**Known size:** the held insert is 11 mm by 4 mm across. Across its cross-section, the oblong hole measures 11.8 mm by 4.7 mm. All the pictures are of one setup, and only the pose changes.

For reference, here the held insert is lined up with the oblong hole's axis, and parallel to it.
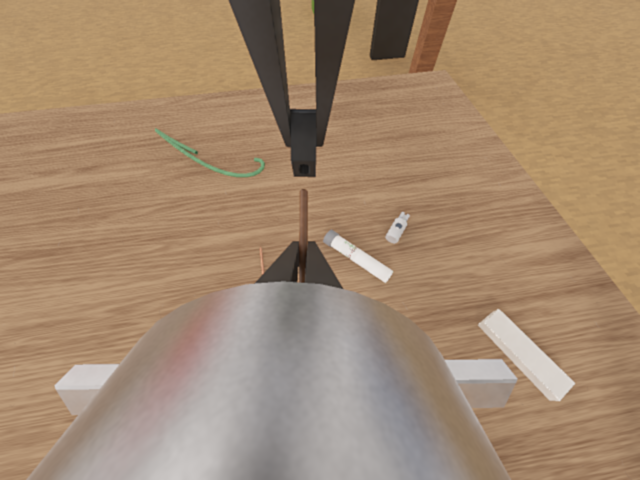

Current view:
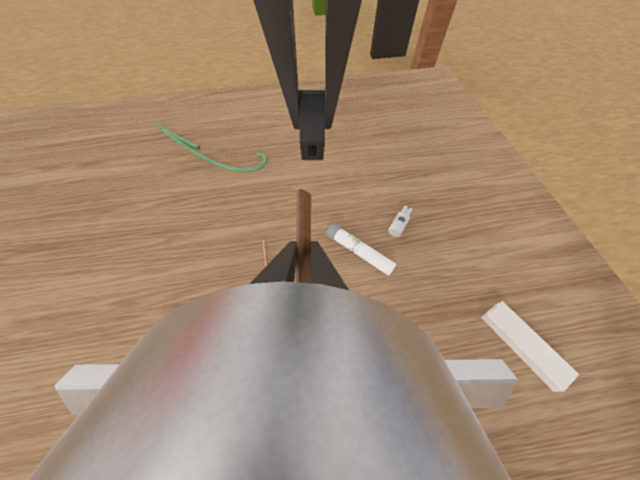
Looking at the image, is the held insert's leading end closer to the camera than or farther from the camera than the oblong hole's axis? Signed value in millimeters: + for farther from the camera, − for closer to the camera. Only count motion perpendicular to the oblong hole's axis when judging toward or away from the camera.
-1
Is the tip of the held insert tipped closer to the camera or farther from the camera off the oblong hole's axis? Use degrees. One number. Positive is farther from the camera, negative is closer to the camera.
-5.9
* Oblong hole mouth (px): [312, 151]
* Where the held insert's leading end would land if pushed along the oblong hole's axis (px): [304, 150]
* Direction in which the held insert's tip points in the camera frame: [0.01, -1.00, 0.06]
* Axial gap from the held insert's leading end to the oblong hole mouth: 21 mm

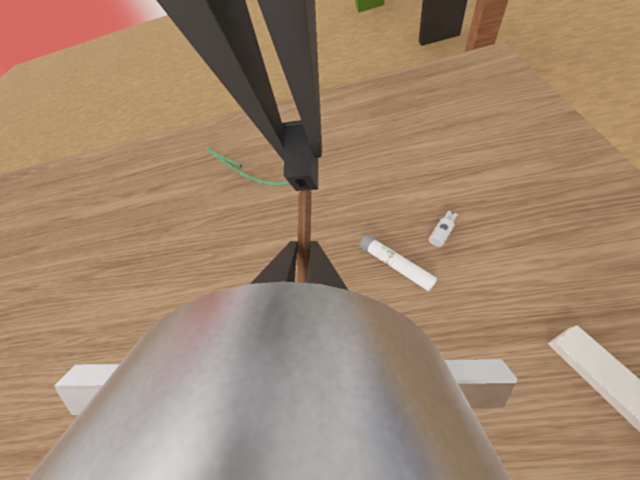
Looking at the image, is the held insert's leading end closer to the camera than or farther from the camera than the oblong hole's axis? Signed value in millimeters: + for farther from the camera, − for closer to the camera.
-1
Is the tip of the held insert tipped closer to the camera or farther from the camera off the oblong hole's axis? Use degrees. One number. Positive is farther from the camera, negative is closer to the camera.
-14.1
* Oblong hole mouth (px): [302, 184]
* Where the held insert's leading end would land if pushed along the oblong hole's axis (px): [304, 183]
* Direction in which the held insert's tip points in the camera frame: [0.03, -1.00, -0.08]
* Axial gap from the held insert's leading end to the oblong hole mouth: 4 mm
